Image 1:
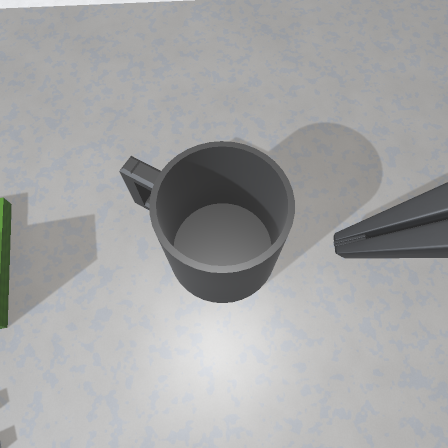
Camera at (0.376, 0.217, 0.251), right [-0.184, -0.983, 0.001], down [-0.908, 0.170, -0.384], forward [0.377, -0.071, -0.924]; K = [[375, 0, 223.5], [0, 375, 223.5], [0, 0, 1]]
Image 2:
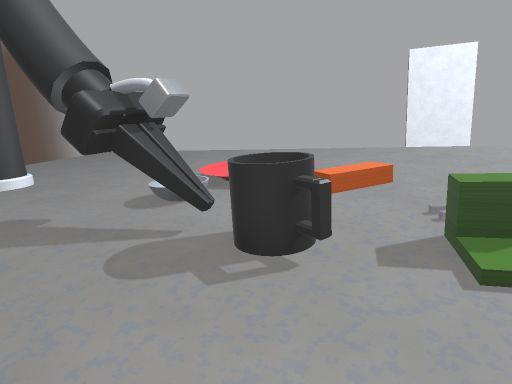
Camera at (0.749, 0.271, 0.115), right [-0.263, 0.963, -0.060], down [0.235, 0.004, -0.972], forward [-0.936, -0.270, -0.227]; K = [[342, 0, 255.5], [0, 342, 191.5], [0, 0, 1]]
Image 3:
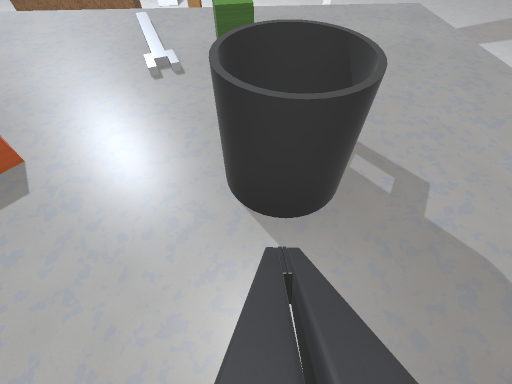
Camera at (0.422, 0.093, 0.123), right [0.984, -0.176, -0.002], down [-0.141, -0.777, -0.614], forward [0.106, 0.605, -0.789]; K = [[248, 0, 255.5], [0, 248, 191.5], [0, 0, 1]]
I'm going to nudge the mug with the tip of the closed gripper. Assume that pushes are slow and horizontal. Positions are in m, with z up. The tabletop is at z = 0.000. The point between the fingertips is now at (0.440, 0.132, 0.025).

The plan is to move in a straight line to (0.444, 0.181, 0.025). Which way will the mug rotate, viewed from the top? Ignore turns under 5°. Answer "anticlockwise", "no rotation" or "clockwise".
clockwise

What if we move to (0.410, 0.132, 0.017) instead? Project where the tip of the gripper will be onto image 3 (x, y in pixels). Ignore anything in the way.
(211, 278)

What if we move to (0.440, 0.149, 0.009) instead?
(270, 239)

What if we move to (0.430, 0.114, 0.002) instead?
(266, 321)

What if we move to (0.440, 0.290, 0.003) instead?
(236, 98)

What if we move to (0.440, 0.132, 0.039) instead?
(284, 244)

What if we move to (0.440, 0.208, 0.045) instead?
(250, 110)
